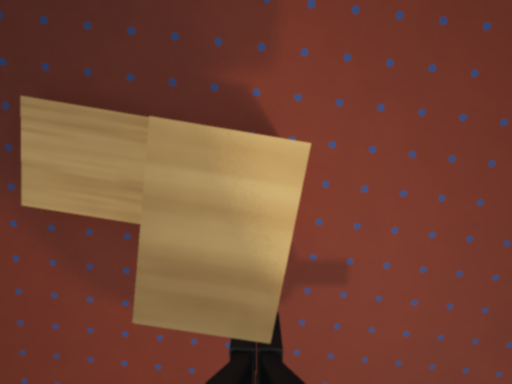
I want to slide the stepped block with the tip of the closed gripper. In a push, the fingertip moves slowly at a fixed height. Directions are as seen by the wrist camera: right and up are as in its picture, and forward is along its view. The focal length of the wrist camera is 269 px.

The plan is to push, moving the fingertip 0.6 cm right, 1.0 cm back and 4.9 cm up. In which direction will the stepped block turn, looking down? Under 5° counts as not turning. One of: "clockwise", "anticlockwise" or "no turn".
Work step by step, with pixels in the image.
The push goes from (256, 331) to (271, 211).
In the image, it goes mostly up.
The center of mass is at (196, 190).
The push's line passes right of the center of mass.
Pushing up, right of the center of mass, turns it counterclockwise.
Answer: anticlockwise

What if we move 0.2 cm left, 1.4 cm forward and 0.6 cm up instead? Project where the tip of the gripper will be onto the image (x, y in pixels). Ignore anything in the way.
(253, 303)

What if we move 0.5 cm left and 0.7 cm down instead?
(244, 348)

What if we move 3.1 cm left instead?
(178, 331)

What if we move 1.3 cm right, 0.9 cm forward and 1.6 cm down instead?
(286, 357)
